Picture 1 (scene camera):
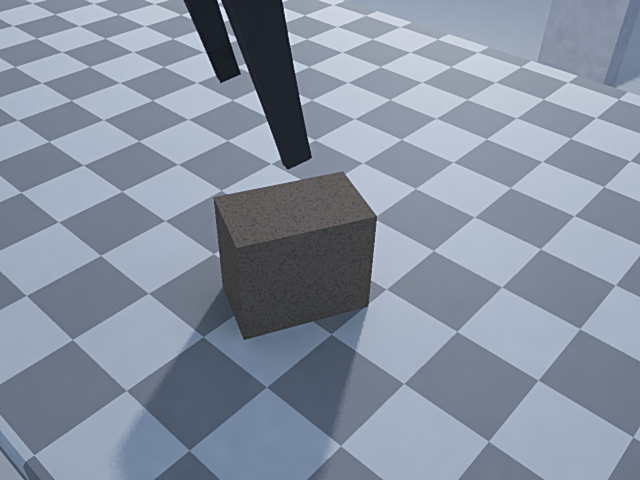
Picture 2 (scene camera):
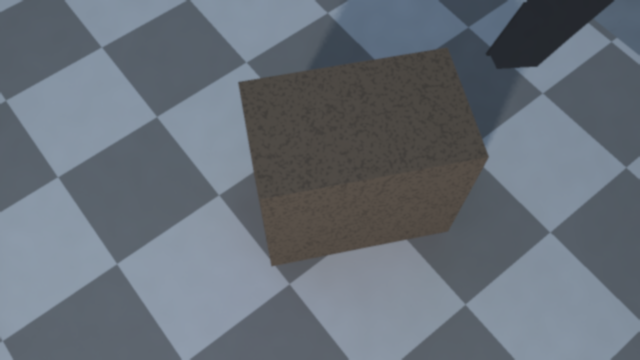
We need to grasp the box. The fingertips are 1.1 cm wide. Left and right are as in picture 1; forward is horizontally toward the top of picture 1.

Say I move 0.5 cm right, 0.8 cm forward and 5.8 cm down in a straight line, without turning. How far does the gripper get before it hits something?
All the way
